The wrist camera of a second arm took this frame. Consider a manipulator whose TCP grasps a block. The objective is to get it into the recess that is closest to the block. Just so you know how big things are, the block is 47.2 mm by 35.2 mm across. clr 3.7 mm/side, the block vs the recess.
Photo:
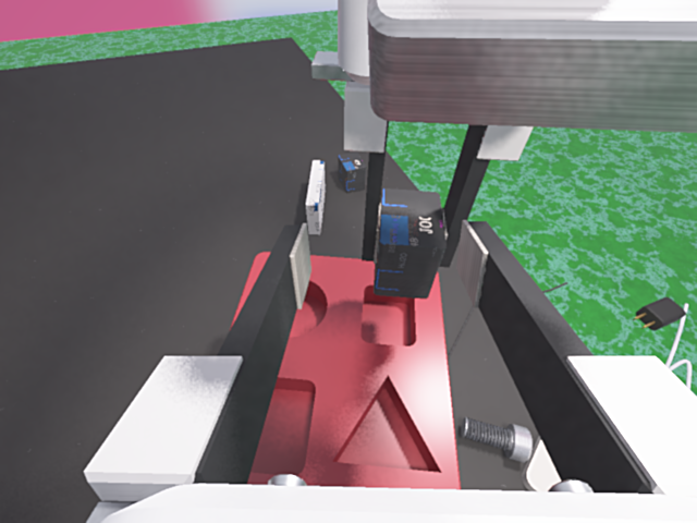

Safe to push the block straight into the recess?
Yes. It's lined up and straight, so push it straight in.
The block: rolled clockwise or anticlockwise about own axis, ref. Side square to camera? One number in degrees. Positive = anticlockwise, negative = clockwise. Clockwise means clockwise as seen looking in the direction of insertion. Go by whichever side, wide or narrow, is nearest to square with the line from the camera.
+10
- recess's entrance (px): (388, 313)
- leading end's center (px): (400, 268)
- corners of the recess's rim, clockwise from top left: (364, 284), (414, 288), (416, 347), (360, 342)
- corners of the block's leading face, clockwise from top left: (375, 241), (424, 245), (429, 299), (373, 295)
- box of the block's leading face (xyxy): [373, 241, 429, 299]
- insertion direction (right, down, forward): [-0.02, 0.64, 0.77]
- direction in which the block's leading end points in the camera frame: [-0.02, 0.65, 0.76]
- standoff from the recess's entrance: 58.8 mm
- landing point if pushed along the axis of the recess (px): (390, 314)
